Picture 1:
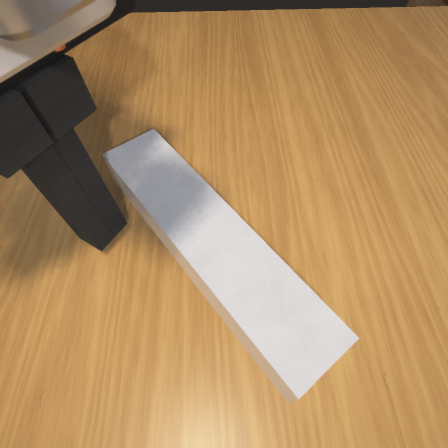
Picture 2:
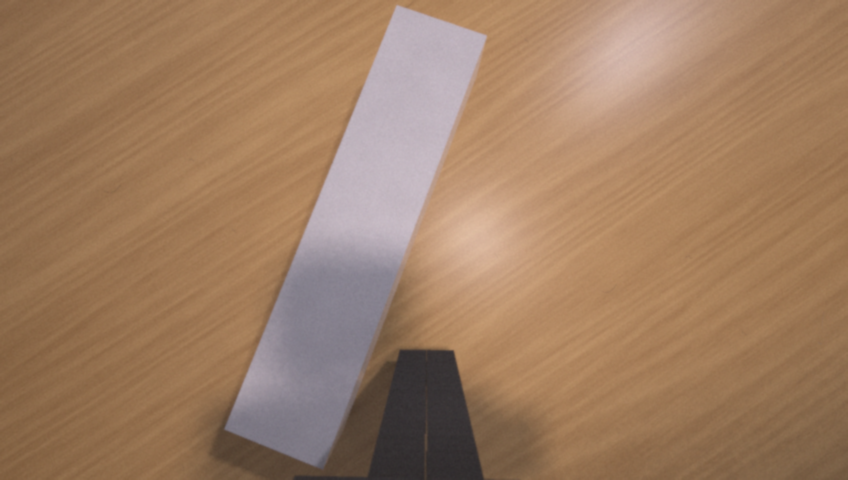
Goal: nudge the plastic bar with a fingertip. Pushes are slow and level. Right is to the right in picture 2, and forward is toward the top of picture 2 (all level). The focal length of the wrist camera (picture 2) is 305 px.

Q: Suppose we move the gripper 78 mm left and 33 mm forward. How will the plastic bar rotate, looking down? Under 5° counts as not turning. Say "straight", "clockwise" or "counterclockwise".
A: clockwise

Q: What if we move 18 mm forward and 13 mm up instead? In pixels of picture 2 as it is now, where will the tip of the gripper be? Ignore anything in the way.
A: (426, 332)
